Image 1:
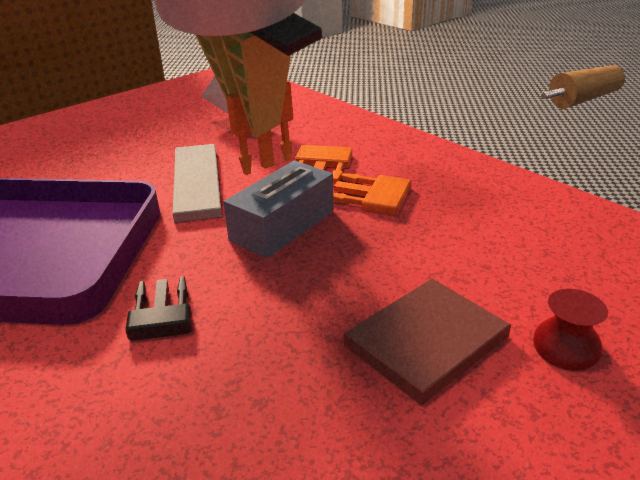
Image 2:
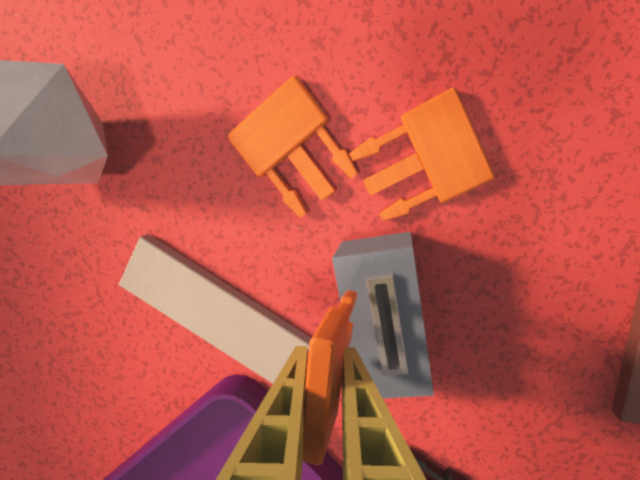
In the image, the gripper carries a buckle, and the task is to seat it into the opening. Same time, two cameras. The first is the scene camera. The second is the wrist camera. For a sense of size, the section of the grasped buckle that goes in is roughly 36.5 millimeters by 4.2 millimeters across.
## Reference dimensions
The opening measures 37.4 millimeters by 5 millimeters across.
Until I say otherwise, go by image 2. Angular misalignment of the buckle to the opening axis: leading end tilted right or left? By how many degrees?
3° right
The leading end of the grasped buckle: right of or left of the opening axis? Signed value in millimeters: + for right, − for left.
-15
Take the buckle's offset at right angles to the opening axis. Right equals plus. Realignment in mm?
15 mm
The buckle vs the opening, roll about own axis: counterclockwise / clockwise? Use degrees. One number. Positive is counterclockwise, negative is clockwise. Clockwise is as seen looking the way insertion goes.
-16
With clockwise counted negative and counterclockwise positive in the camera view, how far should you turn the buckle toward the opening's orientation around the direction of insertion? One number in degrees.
+16°
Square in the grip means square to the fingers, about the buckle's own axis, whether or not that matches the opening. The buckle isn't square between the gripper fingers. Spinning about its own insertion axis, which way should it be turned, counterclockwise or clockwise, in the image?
counterclockwise
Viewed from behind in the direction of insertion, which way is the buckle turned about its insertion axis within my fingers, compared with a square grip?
Clockwise
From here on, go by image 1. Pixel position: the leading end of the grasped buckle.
(267, 166)
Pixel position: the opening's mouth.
(283, 181)
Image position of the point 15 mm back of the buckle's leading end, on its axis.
(265, 143)
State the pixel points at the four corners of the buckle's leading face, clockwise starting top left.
(242, 173), (288, 158), (291, 159), (246, 175)
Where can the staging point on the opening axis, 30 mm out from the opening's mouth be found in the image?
(280, 135)
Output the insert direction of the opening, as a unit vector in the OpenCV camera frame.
[0.02, 0.83, 0.56]
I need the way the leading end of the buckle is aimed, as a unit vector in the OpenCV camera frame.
[0.06, 0.85, 0.52]
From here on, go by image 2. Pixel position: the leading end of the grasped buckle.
(347, 329)
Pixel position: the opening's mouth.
(387, 327)
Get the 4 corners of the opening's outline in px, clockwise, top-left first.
(373, 284), (386, 282), (400, 369), (388, 370)
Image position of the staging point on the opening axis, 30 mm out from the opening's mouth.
(385, 368)
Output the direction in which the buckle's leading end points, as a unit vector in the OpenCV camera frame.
[0.23, -0.24, 0.94]
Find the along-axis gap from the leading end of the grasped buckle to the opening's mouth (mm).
4
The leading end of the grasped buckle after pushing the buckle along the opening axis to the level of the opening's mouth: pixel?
(348, 324)
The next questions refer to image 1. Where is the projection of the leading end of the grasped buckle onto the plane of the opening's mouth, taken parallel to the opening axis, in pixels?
(268, 172)
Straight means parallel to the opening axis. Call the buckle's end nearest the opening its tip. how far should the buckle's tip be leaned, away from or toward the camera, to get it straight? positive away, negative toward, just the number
+3°
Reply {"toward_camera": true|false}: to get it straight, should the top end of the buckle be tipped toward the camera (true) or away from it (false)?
{"toward_camera": true}
